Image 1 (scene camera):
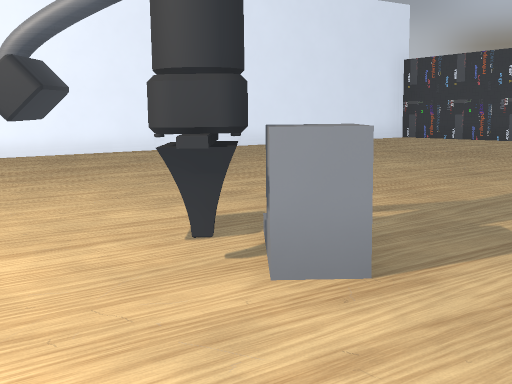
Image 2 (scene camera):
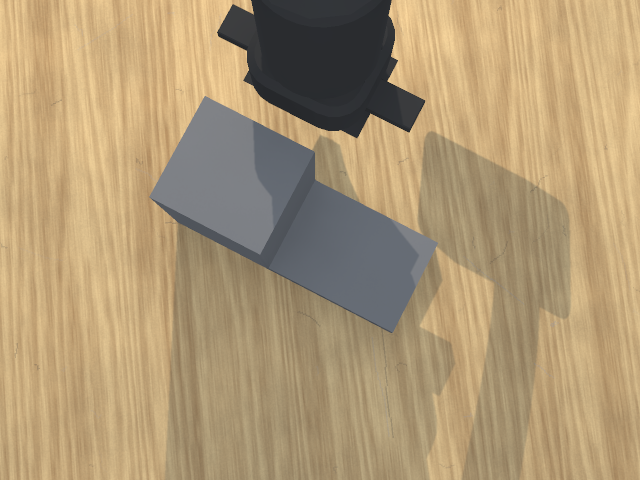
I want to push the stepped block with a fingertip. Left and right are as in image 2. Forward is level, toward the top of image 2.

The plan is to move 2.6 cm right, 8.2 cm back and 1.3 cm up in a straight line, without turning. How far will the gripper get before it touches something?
About 1.8 cm
